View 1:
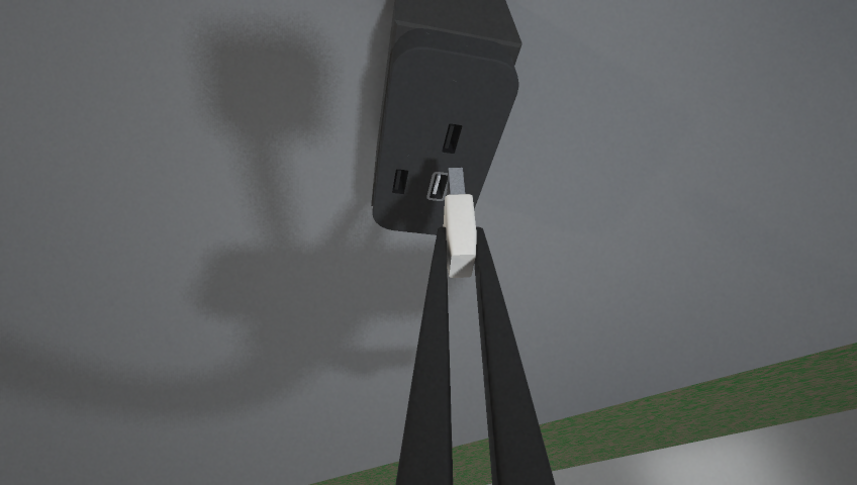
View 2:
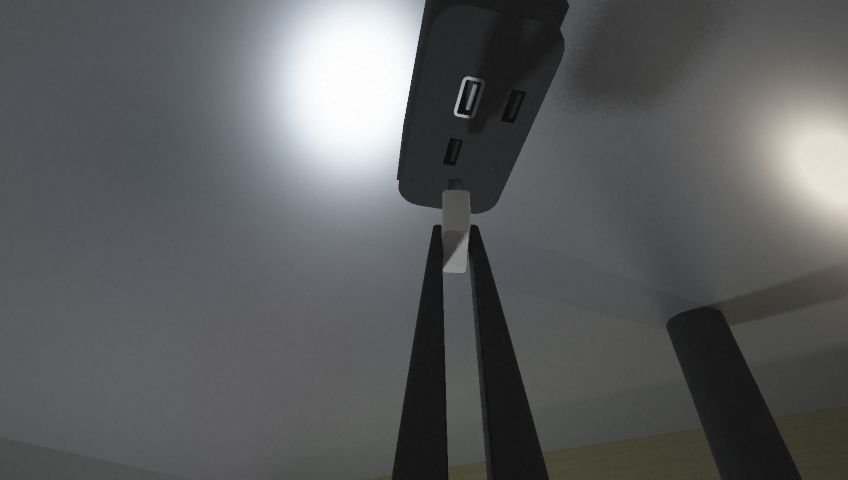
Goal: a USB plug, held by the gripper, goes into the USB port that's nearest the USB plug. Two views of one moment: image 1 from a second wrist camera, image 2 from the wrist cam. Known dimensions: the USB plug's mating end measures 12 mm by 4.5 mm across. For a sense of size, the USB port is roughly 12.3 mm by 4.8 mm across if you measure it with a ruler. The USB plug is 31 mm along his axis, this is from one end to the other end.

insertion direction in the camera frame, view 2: [0.03, -0.75, 0.66]
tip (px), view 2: [454, 194]
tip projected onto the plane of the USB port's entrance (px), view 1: [450, 138]
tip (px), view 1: [454, 178]
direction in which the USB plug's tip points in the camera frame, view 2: [0.04, -0.59, 0.81]
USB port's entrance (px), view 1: [451, 139]
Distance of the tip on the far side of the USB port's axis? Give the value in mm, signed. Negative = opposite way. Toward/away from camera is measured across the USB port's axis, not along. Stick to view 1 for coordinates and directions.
0
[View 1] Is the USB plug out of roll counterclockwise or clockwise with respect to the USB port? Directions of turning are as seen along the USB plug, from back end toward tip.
counterclockwise
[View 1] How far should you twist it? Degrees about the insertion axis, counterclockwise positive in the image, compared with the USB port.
-11.1
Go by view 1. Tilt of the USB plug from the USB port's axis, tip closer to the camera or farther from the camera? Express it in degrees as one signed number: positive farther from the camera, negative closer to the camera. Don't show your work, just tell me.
-12.2
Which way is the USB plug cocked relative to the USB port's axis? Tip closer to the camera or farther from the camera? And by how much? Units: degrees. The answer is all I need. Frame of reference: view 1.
closer, 12.2°
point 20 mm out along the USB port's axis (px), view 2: [453, 189]
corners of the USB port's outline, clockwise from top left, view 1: [449, 123], [462, 125], [454, 153], [441, 152]
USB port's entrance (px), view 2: [452, 152]
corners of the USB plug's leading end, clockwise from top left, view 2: [448, 178], [462, 178], [460, 209], [447, 209]
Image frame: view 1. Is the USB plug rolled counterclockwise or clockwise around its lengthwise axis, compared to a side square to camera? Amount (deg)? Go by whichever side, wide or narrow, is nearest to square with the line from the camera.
clockwise, 5.9°
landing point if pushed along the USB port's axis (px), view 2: [454, 153]
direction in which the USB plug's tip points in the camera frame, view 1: [-0.04, -0.87, 0.50]
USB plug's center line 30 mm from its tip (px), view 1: [461, 263]
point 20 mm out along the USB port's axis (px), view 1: [455, 175]
